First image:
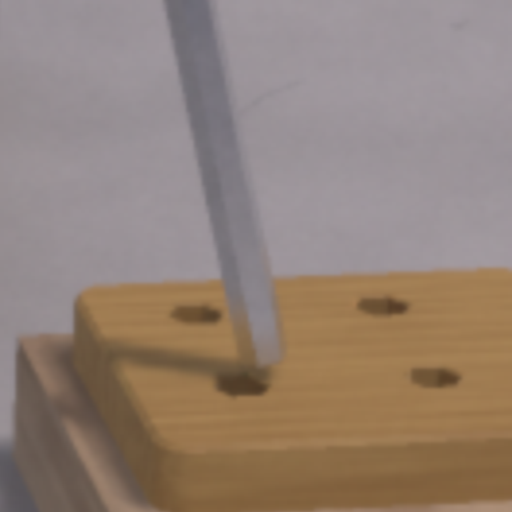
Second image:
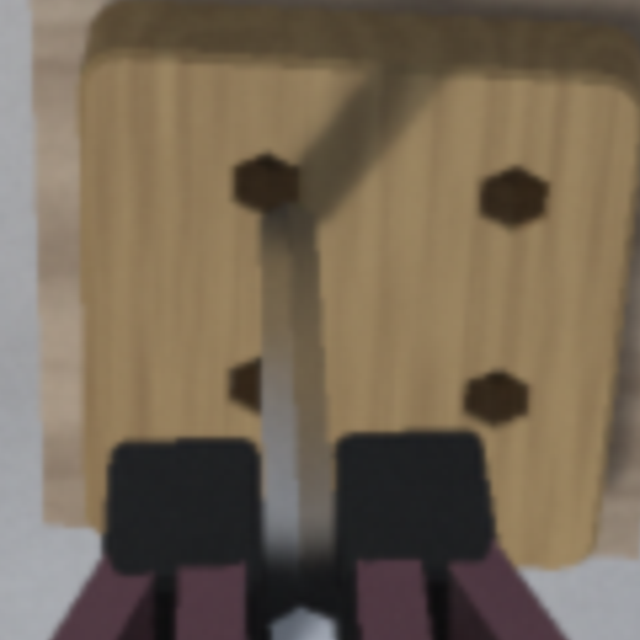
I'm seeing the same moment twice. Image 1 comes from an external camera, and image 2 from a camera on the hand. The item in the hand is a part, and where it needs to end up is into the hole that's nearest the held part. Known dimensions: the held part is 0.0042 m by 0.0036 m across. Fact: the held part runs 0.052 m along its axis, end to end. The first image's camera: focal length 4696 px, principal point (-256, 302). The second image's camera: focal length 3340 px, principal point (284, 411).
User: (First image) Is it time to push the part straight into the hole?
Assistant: No. Swing the part's tail end 14 degrees right, pivoting on its leading end. Roll it 4 degrees clockwise, as seen from its tail end. Move the part 1.9 mm left and 2.1 mm towards the camera. Then push it straight in.
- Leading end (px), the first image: (264, 360)
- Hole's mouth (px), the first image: (240, 384)
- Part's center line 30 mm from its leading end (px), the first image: (194, 22)
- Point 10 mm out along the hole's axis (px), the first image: (246, 272)
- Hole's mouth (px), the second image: (267, 185)
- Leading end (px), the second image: (288, 230)
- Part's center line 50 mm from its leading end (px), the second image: (302, 618)
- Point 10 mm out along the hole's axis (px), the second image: (257, 280)
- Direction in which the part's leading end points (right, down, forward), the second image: [-0.01, -0.44, 0.90]
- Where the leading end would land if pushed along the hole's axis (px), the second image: (289, 217)
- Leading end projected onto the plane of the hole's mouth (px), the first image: (263, 376)
